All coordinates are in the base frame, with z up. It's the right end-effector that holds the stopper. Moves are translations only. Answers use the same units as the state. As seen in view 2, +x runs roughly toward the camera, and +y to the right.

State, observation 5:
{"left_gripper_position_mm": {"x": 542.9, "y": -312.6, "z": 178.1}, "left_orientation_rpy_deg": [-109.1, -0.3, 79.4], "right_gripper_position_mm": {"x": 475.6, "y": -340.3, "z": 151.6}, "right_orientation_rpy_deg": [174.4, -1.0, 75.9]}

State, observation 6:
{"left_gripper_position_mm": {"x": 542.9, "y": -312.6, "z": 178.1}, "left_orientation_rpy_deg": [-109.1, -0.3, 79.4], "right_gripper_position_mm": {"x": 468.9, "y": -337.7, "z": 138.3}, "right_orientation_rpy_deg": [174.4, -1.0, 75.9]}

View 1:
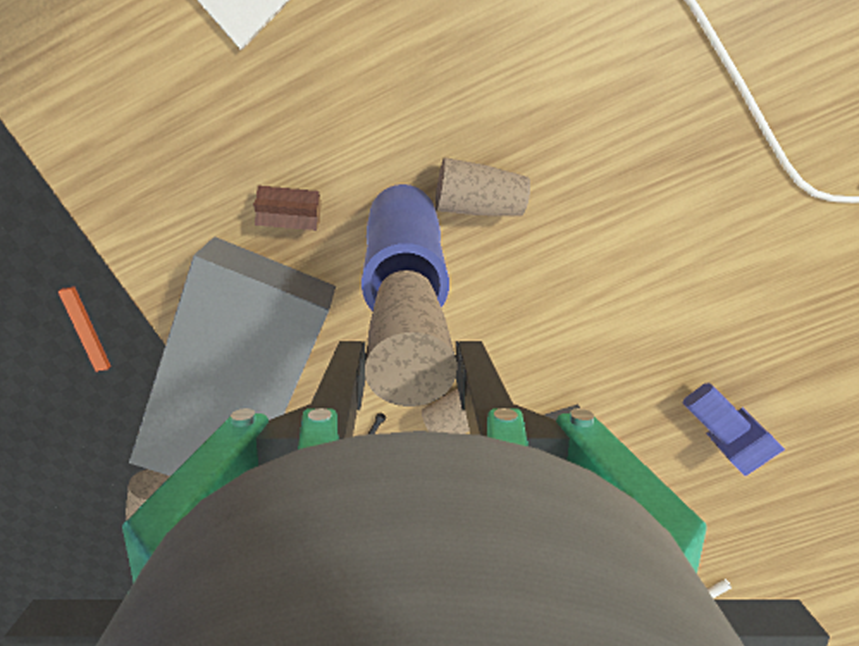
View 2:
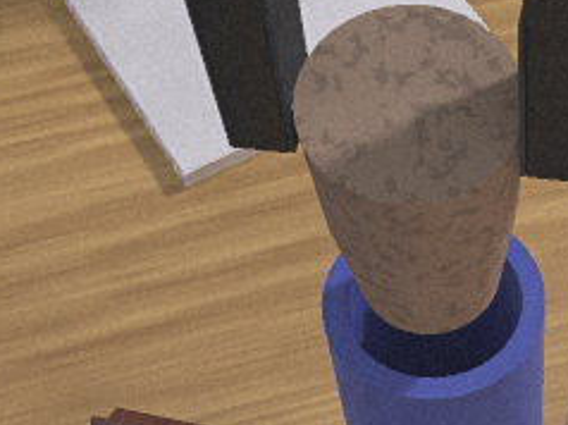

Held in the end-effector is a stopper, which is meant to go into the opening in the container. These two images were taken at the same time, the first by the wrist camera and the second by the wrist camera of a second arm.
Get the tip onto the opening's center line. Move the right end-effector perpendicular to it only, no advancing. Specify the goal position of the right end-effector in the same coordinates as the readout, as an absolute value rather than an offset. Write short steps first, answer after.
Now at {"x": 468.9, "y": -337.7, "z": 138.3}
Move by {"x": -0.3, "y": 0.1, "z": 0.0}
x: 468.9 - 0.3 = 468.6
y: -337.7 + 0.1 = -337.6
z: 138.3 + 0.0 = 138.3
Final answer: {"x": 468.6, "y": -337.6, "z": 138.3}
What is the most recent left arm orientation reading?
[-109.1, -0.3, 79.4]
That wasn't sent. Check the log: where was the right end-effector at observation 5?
{"x": 475.6, "y": -340.3, "z": 151.6}
